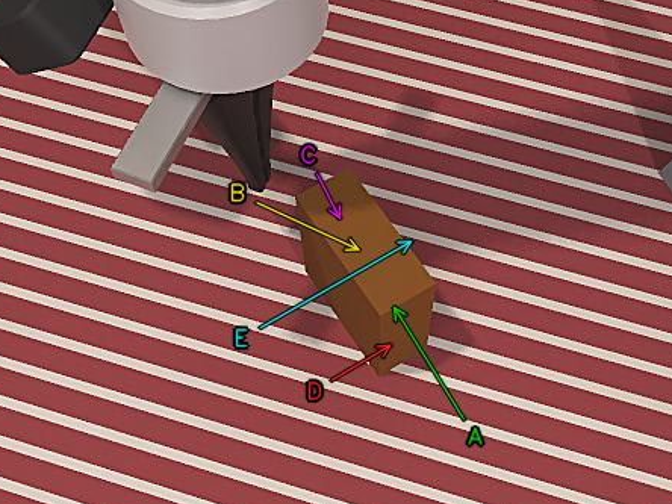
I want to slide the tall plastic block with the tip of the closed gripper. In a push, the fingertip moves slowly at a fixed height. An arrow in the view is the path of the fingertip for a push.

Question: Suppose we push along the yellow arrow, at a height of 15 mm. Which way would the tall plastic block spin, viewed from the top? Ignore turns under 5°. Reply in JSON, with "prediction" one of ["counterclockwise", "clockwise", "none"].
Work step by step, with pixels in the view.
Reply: The push goes from (256, 202) to (358, 249).
In the view, it goes mostly right.
The center of mass is at (364, 276). Projected to the push's height, it's at (364, 294).
The push's line passes above the center of mass.
Pushing right, above the center of mass, turns it clockwise.
Answer: {"prediction": "clockwise"}
